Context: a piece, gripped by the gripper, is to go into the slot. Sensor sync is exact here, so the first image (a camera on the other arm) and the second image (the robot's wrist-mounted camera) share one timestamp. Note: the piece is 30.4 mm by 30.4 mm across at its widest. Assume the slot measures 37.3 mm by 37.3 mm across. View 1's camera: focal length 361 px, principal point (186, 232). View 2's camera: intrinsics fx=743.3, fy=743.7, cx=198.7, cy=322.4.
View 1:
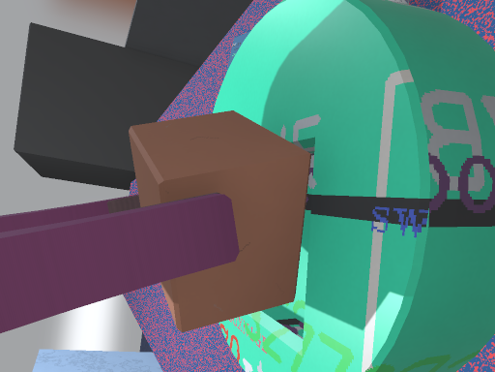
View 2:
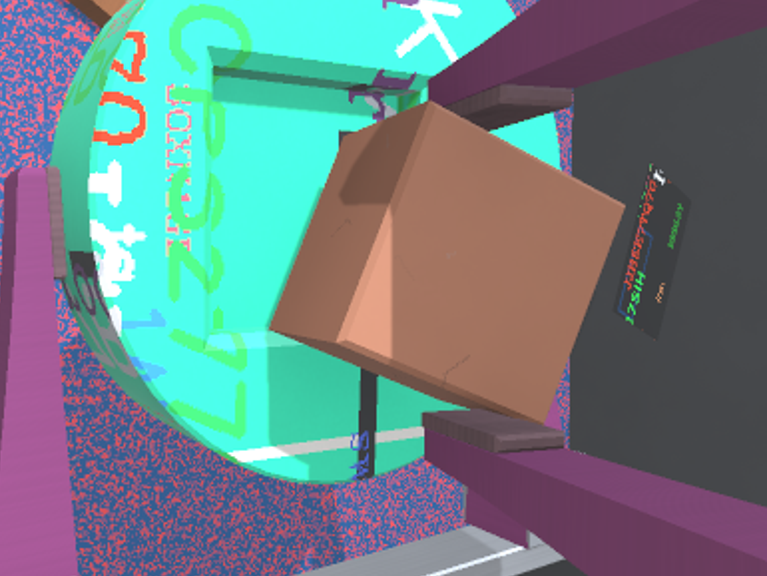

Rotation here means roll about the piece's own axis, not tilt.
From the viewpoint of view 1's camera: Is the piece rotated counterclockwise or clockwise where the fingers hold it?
Clockwise

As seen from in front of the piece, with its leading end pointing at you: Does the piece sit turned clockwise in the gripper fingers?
No

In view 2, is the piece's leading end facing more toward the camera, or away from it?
Away

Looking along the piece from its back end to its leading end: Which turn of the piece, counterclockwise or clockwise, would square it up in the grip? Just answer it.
Counterclockwise

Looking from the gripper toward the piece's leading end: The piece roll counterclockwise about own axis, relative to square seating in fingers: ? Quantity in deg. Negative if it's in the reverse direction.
-23

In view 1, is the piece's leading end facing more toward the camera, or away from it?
Away
